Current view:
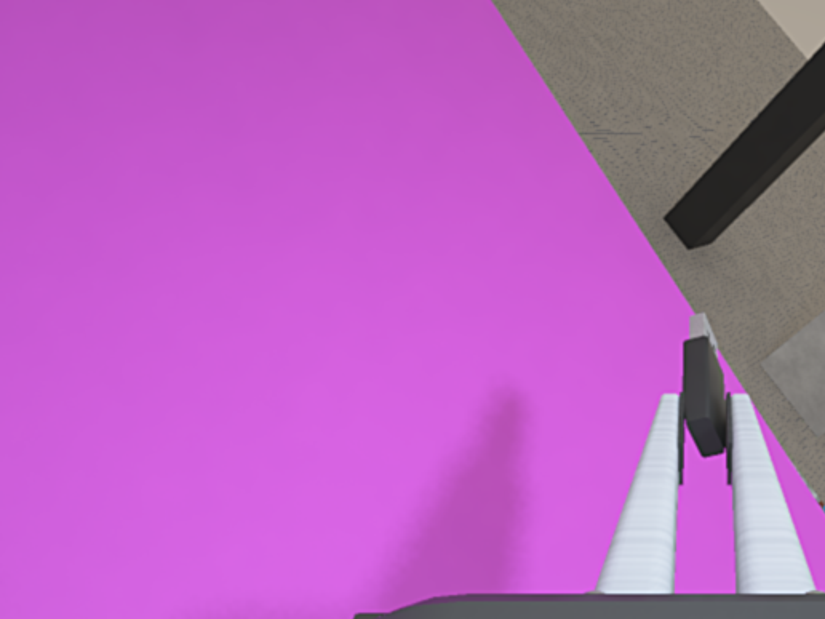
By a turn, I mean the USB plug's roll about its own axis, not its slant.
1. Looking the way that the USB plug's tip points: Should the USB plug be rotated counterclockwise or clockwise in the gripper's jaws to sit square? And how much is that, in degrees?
Clockwise, 18°

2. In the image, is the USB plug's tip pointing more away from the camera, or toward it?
Away

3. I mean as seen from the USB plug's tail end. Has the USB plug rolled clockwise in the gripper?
No
